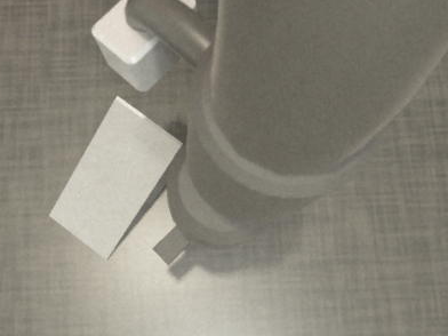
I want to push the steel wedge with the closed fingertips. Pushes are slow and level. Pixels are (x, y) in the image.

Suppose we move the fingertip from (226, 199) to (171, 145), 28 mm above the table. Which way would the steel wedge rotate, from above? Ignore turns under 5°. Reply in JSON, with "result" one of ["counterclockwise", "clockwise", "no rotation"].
{"result": "counterclockwise"}
